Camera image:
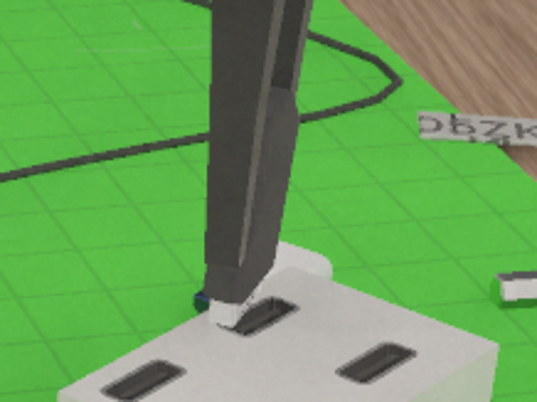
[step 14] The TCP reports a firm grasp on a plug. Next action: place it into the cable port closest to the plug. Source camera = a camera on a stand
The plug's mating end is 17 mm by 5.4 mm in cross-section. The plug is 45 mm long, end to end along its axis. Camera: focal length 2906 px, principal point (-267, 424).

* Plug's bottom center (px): (233, 307)
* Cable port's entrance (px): (259, 316)
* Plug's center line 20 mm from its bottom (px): (248, 218)
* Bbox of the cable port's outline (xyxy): [220, 297, 297, 336]
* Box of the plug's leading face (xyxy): [206, 286, 260, 328]
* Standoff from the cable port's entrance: 0.4 mm
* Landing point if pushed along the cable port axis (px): (233, 308)
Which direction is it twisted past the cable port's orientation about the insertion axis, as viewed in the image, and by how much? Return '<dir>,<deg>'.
counterclockwise,16.7
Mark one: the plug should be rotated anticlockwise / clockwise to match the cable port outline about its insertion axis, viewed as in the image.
clockwise
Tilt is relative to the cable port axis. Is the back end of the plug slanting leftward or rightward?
It slants rightward.
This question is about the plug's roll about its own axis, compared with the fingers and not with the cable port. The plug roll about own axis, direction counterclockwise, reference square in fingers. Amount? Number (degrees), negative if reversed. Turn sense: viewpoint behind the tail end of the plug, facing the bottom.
-4.7
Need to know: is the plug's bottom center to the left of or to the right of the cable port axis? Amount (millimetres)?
5.3 mm left
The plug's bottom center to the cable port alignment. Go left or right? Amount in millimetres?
5.3 mm right
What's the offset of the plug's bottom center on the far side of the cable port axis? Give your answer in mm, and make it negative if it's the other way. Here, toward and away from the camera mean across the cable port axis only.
+2.3
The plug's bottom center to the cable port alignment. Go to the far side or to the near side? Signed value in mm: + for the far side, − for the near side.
-2.3
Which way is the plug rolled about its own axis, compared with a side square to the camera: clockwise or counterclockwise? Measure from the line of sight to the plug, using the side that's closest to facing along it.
Clockwise
